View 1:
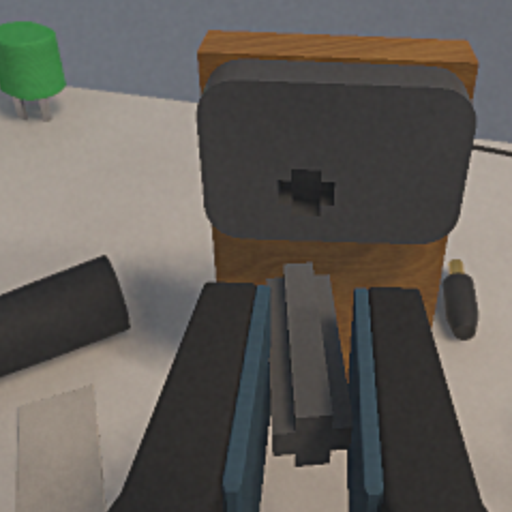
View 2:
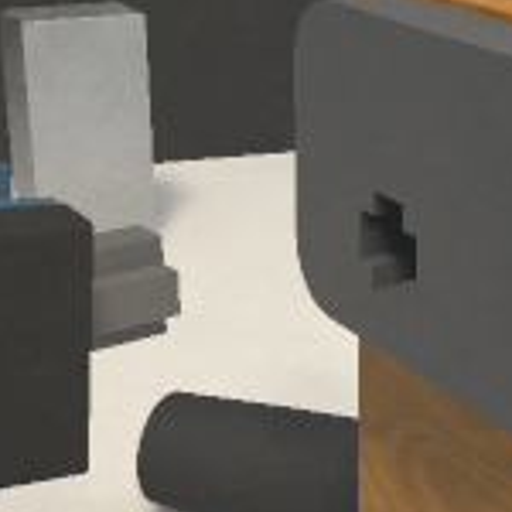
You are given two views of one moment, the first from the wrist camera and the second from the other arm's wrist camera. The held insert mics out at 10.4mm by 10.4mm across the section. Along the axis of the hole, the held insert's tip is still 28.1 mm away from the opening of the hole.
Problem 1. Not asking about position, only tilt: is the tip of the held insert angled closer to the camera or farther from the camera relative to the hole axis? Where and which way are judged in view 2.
Farther
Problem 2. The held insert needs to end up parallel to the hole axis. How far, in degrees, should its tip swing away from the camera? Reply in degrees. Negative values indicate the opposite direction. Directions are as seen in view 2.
-7
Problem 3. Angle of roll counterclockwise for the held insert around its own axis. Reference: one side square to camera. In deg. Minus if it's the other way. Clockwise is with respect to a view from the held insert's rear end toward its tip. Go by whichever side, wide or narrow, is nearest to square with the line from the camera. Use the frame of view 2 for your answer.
-22
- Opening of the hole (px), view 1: (305, 193)
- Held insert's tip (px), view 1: (297, 286)
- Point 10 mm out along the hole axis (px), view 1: (303, 223)
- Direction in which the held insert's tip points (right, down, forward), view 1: [-0.13, -0.51, 0.85]
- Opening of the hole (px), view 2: (387, 248)
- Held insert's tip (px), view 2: (152, 278)
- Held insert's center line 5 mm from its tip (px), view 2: (109, 289)
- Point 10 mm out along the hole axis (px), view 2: (309, 262)
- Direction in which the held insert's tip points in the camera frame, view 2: [0.76, -0.24, 0.60]
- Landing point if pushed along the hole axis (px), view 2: (386, 236)
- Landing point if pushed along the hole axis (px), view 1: (305, 188)
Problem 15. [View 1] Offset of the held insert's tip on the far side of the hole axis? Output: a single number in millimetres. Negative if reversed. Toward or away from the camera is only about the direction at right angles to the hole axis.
-1
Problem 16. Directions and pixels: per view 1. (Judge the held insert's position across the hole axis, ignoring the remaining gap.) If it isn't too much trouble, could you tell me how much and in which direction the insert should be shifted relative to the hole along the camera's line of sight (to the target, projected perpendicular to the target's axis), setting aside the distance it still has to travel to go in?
1 mm away from the camera
